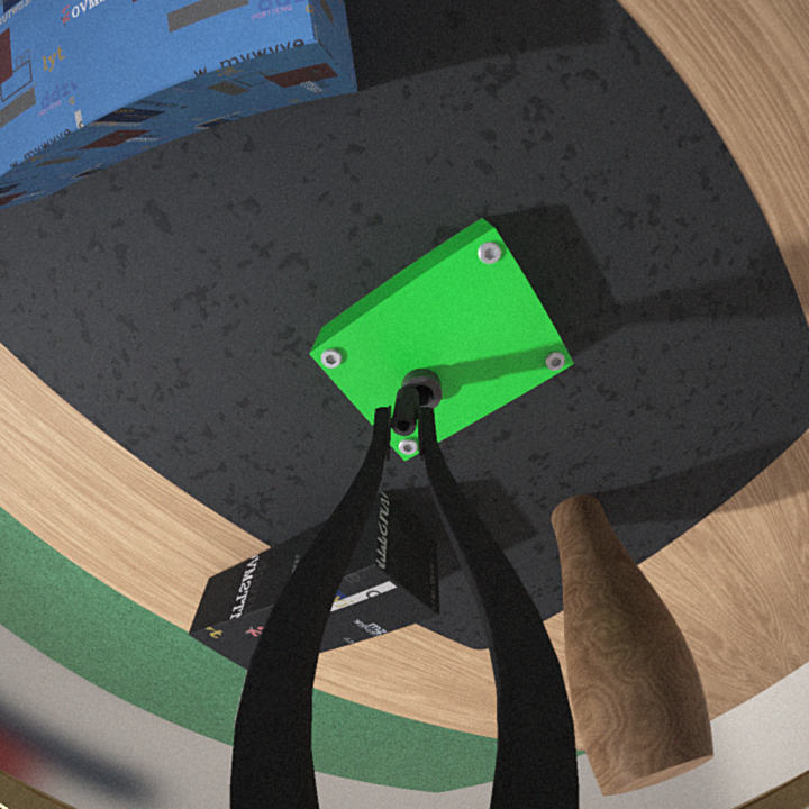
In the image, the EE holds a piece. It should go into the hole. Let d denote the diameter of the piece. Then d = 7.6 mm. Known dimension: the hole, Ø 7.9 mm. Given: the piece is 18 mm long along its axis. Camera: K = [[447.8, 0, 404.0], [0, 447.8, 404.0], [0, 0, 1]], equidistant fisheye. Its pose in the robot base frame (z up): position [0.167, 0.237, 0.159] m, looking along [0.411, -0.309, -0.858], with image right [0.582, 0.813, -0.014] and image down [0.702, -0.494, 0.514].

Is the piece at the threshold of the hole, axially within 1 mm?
Yes
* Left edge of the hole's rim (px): (409, 395)

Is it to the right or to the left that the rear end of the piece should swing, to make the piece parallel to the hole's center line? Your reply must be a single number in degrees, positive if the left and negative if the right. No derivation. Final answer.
-4

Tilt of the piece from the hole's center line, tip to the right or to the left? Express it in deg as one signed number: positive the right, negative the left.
4
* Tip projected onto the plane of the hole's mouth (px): (407, 395)

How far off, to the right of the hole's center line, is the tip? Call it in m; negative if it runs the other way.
-0.0046

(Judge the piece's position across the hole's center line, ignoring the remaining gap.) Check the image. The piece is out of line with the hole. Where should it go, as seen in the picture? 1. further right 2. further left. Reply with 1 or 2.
1
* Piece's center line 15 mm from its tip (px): (404, 420)

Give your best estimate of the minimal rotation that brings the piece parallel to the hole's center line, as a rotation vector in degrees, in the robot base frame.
[-3, 2, 0]

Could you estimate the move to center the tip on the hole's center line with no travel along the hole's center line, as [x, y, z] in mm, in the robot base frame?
[2.8, 3.7, 0.0]
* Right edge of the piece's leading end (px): (419, 396)

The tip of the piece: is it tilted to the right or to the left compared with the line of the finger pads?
Right

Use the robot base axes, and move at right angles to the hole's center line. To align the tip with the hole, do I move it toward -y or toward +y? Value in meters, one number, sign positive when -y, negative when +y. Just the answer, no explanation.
-0.0037
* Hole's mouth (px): (421, 395)
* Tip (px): (407, 395)
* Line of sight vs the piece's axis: 30°

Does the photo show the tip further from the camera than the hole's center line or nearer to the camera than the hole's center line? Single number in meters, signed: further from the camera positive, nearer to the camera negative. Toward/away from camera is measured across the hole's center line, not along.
-0.0002
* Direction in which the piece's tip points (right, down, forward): [0.08, -0.51, 0.86]
